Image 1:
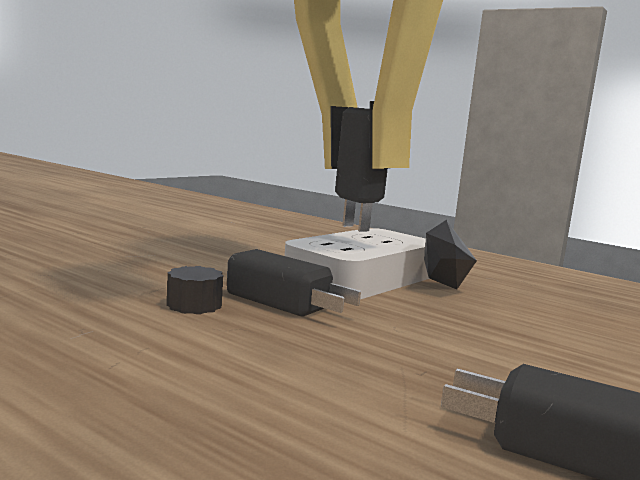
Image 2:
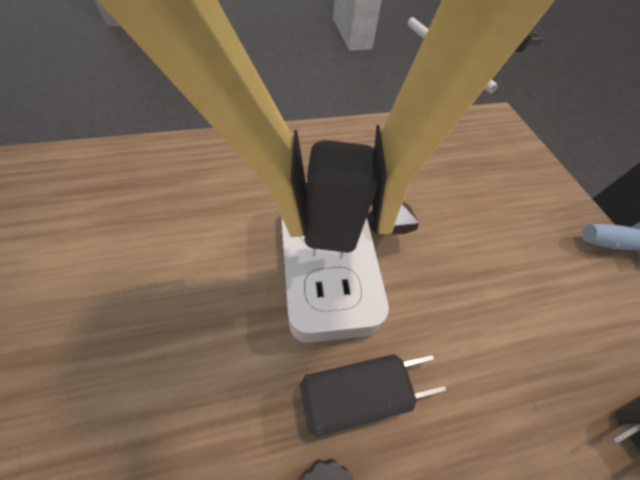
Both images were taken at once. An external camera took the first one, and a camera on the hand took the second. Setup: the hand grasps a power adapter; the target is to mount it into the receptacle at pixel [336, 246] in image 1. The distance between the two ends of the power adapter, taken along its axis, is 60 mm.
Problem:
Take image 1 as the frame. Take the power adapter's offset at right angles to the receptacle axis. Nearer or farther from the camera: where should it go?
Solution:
nearer

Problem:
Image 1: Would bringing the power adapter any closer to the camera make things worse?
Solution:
No

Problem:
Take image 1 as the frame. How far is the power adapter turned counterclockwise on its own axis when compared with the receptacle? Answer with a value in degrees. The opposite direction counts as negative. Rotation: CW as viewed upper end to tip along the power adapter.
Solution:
-13
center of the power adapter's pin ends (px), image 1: (355, 229)
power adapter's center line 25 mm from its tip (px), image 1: (360, 180)
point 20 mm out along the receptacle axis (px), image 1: (340, 206)
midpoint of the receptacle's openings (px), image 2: (332, 288)
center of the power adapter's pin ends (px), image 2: (327, 252)
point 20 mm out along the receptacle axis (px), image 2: (337, 269)
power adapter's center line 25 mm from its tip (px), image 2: (333, 222)
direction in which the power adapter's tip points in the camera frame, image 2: [-0.07, 0.52, 0.85]
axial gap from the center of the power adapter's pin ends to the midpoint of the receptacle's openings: 0.0072 m
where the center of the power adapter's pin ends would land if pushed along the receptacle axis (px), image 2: (326, 259)
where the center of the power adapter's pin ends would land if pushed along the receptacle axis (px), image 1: (354, 242)

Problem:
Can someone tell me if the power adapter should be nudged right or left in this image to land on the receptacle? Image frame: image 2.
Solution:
It should be nudged right.
